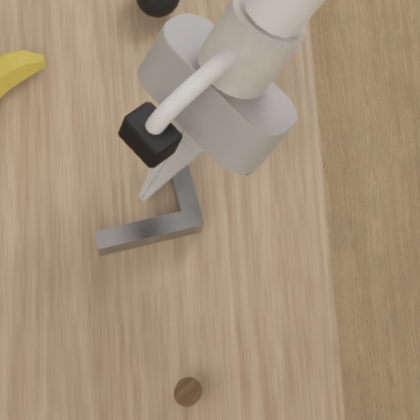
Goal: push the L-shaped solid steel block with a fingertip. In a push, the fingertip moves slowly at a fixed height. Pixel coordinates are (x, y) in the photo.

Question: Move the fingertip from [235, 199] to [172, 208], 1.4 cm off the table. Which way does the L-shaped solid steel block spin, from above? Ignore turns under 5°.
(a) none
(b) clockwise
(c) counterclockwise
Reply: a

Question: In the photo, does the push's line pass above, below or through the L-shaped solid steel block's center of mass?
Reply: Through it

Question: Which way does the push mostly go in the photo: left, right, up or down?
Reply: left
